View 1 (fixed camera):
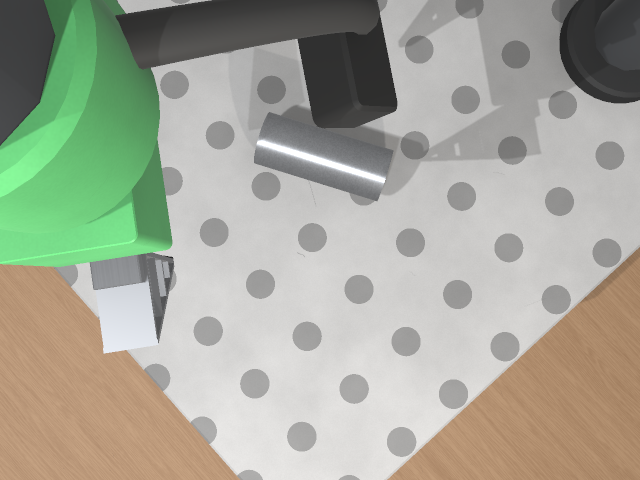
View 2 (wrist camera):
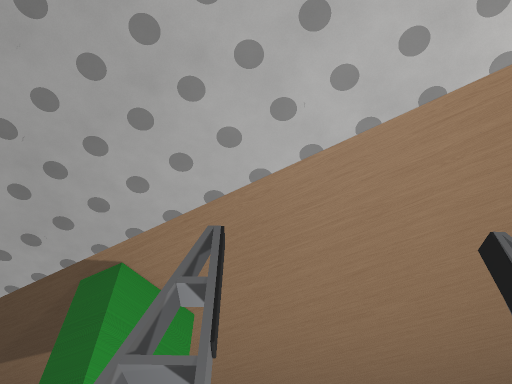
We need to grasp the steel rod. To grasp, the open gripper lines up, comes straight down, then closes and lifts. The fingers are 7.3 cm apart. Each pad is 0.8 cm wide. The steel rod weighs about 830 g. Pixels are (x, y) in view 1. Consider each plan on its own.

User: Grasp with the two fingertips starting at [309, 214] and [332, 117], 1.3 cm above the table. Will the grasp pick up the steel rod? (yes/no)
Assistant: yes

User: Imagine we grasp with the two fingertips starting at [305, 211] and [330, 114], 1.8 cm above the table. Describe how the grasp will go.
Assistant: It's held firmly, and lifts cleanly.

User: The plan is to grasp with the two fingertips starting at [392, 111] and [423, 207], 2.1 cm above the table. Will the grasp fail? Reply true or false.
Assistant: true

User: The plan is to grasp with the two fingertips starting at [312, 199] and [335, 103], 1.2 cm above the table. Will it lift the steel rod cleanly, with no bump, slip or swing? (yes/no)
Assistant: yes

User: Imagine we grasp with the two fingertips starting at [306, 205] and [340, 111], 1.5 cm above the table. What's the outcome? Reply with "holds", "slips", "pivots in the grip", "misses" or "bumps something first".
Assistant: holds

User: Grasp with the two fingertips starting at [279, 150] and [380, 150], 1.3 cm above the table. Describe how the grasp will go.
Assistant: A finger hits the steel rod on the way in.

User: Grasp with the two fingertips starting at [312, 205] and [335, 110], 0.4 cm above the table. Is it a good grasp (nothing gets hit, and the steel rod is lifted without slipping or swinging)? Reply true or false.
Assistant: true

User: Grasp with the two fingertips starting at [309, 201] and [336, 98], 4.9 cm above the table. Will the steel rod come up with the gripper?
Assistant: No.

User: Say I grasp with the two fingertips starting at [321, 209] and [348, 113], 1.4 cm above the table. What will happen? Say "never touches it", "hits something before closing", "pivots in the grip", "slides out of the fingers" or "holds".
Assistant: holds
